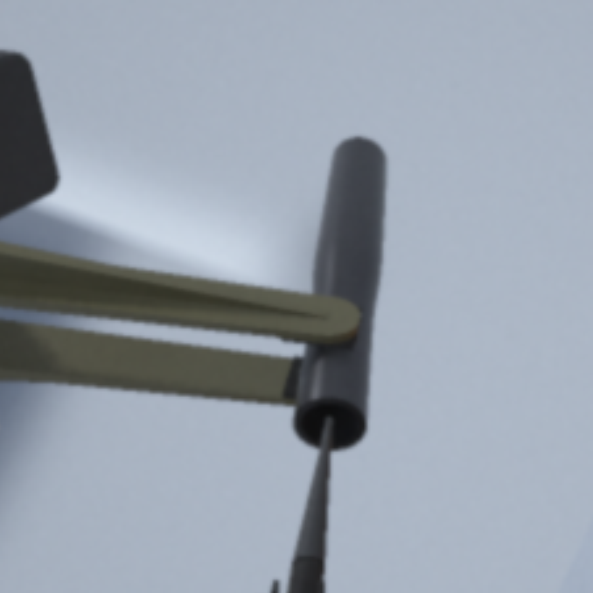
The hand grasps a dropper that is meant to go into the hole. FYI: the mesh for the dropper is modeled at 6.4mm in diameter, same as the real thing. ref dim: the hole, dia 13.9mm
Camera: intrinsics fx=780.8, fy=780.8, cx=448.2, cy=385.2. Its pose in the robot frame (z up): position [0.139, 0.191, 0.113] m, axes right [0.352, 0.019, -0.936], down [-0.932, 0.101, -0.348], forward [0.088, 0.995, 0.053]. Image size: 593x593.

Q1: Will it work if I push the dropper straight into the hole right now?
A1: No. Tilt the dropper's rear end 4° toward the camera, pivoting on its tip. Shift the dropper 8.6 mm away from the camera. Then push it straight in.
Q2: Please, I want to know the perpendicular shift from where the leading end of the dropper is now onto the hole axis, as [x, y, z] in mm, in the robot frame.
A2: [-6.0, 6.1, -0.7]
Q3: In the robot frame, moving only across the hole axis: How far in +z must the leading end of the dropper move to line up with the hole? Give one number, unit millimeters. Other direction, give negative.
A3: -0.7
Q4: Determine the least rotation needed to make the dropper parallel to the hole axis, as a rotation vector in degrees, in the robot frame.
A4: [0, -2, 4]
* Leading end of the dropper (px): (329, 419)
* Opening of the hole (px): (330, 425)
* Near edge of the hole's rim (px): (332, 403)
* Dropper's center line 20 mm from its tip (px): (319, 491)
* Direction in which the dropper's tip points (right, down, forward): [0.00, -0.70, 0.71]
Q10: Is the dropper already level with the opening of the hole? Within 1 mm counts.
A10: No
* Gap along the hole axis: 7.2 mm
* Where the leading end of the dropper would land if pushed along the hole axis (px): (332, 398)
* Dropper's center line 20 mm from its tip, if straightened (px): (322, 487)
